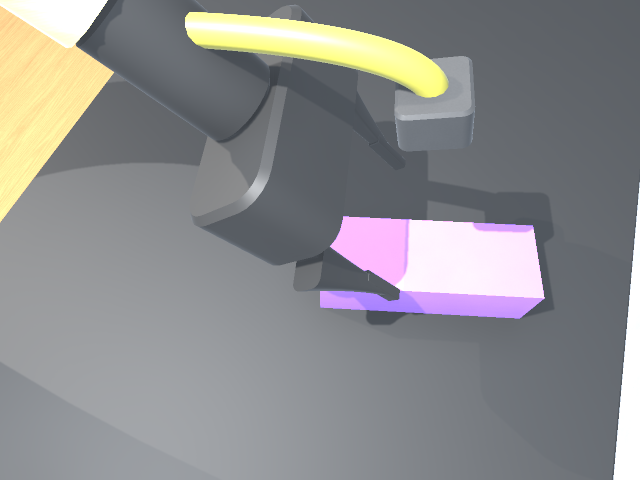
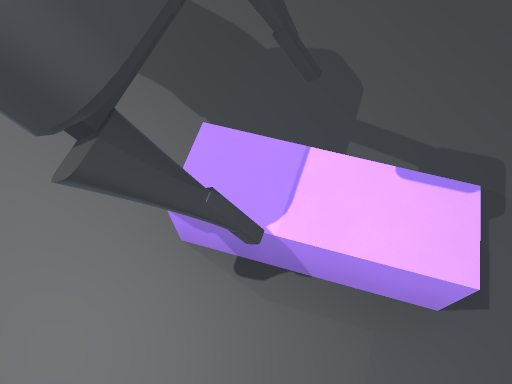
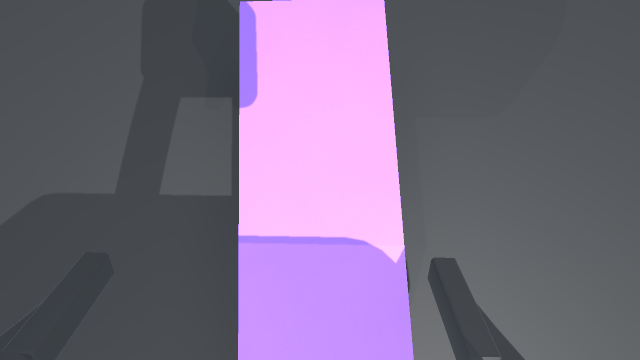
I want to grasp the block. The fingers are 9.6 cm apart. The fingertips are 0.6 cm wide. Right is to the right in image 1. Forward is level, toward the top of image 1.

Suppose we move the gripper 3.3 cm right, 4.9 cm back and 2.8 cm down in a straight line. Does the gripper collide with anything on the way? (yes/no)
yes
